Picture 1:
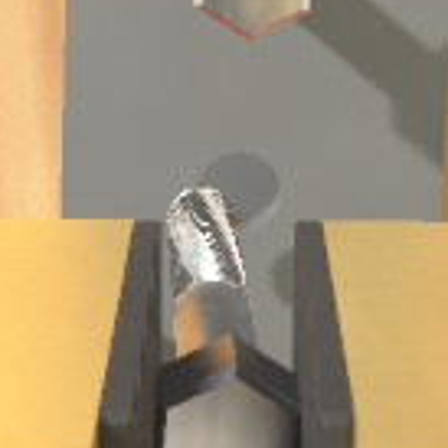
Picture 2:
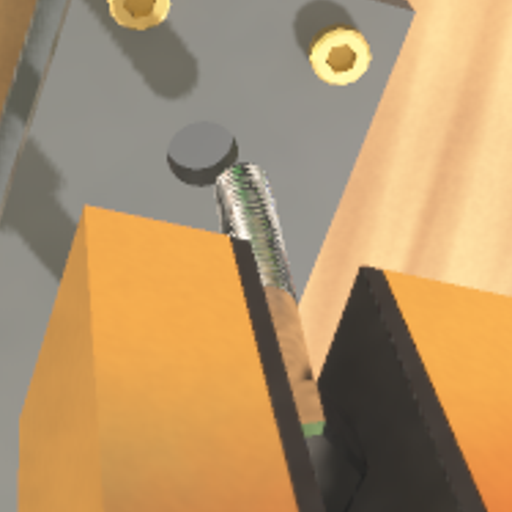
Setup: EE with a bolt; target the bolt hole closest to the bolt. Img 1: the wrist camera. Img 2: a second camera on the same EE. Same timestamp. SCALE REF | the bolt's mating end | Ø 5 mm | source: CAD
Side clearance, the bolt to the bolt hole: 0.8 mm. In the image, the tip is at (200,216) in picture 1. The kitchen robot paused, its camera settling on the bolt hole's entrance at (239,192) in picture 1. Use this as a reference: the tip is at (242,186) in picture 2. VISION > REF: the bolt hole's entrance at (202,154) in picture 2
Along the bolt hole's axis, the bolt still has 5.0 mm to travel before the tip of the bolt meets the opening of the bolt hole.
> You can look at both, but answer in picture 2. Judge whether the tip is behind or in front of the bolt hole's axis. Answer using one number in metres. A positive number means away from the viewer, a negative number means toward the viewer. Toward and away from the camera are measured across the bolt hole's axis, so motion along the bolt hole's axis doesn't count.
0.001
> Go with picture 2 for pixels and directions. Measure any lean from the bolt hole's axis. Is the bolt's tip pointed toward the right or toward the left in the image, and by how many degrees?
Toward the right, 3°
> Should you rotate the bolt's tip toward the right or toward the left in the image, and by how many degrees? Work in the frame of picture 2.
Toward the left, 3°
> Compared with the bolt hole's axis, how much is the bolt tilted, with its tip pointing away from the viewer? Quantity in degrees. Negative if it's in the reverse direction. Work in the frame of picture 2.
2
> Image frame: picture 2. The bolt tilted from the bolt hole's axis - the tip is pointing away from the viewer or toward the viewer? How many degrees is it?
2 deg away
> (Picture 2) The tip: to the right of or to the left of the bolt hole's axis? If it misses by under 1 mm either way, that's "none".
right
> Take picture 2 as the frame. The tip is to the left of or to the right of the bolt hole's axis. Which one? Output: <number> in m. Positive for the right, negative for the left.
0.003
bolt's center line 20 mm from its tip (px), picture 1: (213,323)
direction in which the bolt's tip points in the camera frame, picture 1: [-0.07, -0.17, 0.98]
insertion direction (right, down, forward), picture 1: [-0.01, -0.17, 0.98]
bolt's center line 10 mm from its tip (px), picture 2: (254,248)
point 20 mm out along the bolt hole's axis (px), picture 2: (234,281)
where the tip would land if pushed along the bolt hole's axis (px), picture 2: (234,158)
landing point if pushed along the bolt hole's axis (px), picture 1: (201,195)
